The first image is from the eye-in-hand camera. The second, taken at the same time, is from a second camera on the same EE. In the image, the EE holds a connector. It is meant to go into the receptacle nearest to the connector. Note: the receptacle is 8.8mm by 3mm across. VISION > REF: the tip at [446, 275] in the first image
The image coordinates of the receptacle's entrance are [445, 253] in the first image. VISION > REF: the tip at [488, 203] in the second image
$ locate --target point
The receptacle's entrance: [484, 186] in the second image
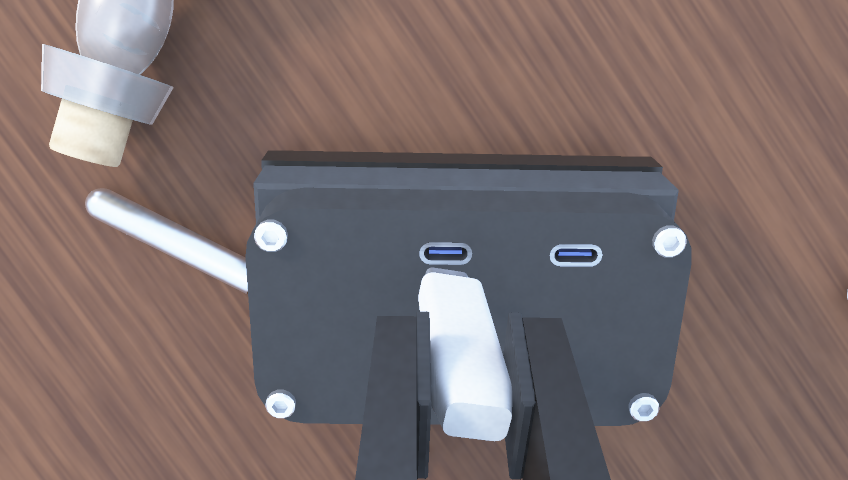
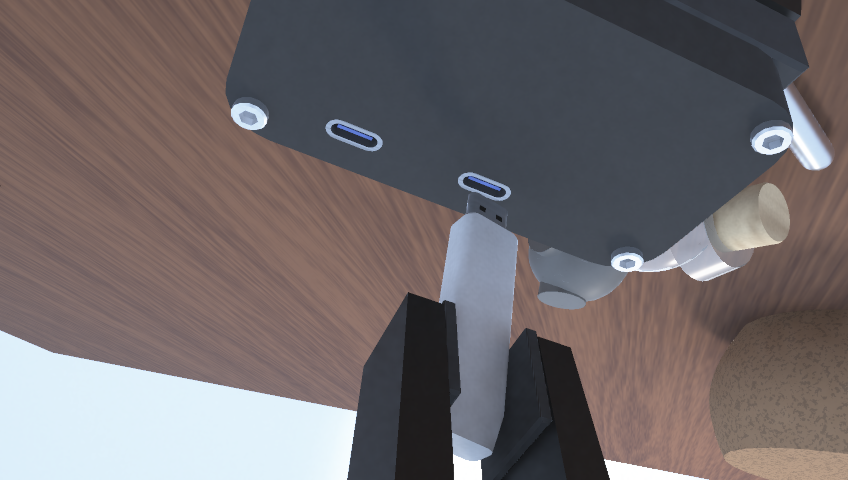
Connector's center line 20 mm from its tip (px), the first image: [457, 325]
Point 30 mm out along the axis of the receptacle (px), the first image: [453, 325]
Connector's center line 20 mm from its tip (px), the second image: [477, 292]
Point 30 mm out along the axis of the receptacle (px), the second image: [474, 322]
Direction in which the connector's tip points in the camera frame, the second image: [0.14, -0.76, 0.64]
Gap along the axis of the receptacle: 5.7 mm
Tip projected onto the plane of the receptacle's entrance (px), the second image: [489, 180]
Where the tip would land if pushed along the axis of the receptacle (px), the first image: [445, 263]
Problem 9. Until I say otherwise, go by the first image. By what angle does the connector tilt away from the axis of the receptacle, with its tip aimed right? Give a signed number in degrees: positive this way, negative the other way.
-2
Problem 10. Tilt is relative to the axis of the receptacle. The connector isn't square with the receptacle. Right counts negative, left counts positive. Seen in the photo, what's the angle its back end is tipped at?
-2°
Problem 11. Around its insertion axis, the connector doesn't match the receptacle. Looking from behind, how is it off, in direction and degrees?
Clockwise by 10°
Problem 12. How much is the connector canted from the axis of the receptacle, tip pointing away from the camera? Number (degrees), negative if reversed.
-1
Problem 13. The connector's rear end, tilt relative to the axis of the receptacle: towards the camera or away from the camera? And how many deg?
1 degree away
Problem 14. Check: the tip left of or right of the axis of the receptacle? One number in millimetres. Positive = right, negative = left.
-0.3
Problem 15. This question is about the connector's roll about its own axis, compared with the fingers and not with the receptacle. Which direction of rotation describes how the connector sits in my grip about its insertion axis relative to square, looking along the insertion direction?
Clockwise
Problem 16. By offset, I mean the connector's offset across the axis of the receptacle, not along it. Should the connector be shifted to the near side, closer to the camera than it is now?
Yes
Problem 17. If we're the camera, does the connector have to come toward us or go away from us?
toward us
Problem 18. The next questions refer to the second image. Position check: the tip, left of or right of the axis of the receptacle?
Right
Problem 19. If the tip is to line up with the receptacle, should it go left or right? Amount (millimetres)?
0.9 mm left
